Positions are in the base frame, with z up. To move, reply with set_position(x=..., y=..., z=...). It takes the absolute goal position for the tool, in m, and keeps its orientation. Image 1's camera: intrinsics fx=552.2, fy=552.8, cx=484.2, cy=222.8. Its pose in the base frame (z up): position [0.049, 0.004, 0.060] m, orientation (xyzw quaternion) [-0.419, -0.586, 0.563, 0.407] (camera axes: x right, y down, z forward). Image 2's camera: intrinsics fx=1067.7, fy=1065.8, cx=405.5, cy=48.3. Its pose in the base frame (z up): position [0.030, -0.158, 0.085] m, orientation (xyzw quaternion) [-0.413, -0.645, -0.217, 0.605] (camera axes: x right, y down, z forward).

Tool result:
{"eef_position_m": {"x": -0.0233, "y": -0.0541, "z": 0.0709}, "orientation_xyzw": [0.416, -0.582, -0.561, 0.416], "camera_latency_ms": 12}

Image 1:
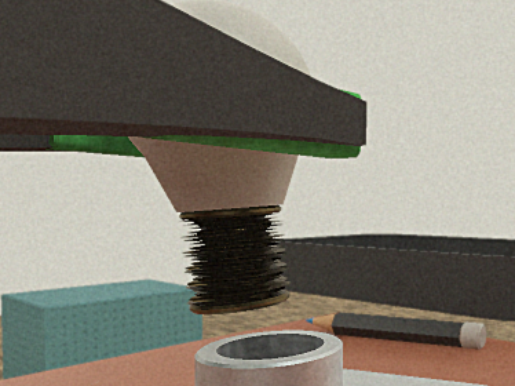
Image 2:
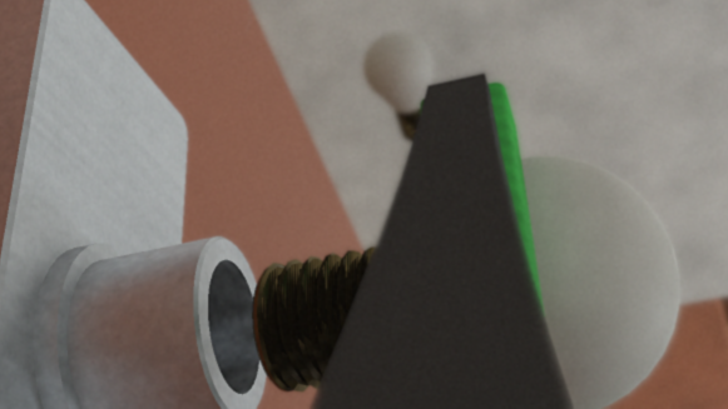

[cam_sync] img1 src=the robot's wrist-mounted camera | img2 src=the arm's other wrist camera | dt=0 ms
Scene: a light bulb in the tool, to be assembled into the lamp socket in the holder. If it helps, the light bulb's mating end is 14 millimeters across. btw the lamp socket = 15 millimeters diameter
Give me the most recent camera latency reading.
12 ms
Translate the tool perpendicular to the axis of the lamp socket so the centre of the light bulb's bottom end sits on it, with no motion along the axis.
set_position(x=-0.0259, y=-0.0510, z=0.0709)
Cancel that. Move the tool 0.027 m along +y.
set_position(x=-0.0233, y=-0.0271, z=0.0709)
